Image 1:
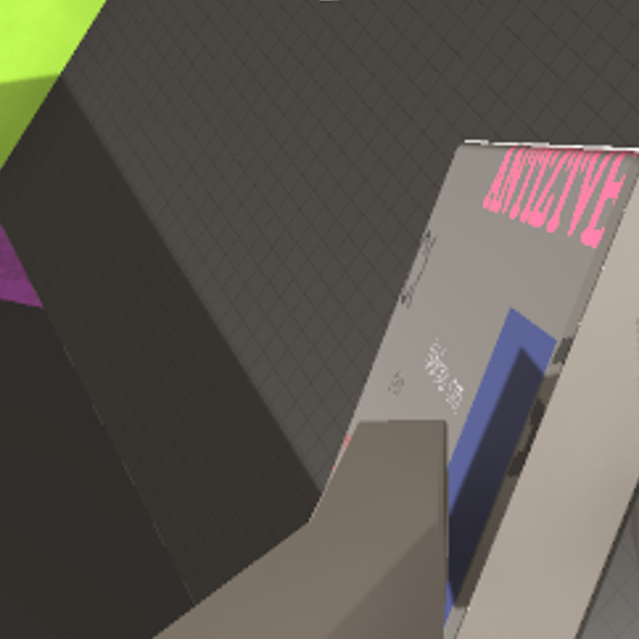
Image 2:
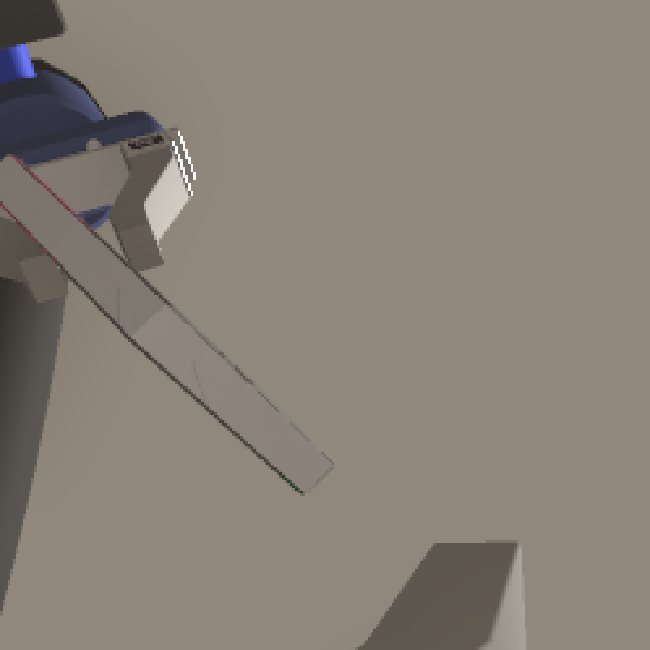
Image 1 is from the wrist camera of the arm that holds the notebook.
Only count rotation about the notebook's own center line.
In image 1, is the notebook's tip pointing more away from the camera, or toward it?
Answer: away

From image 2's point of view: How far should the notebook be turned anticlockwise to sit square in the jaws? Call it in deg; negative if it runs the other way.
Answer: -22

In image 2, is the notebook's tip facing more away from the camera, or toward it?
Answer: toward

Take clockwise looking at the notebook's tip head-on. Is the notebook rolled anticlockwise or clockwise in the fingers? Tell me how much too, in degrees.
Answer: anticlockwise, 22 degrees
